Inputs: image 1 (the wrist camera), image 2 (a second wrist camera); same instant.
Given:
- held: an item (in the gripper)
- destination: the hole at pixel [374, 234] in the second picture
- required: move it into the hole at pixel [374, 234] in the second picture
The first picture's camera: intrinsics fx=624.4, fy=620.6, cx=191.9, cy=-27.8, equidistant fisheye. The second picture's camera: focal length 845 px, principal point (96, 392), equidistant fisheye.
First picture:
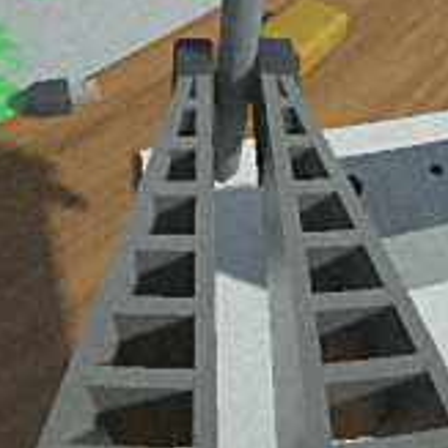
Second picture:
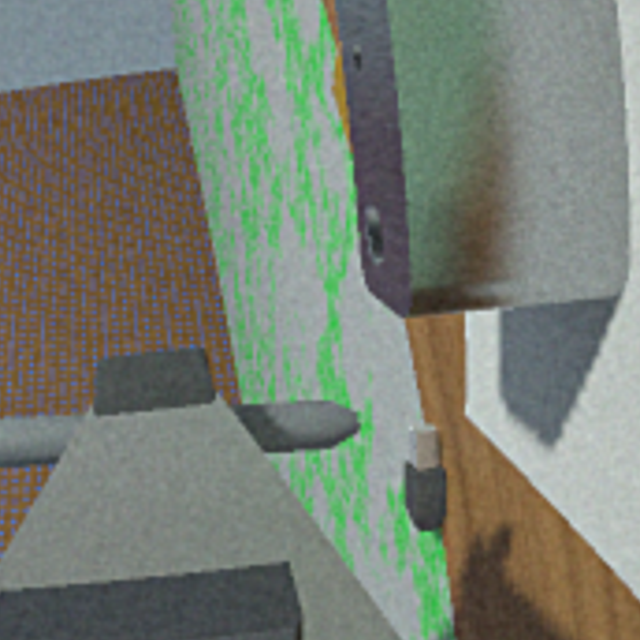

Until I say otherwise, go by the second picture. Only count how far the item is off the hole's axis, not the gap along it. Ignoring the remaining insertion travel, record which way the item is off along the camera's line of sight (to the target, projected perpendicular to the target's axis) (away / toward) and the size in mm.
Away, 16.3 mm
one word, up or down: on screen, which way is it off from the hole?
down
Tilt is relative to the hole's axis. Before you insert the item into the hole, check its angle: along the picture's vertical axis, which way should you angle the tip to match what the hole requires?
Up
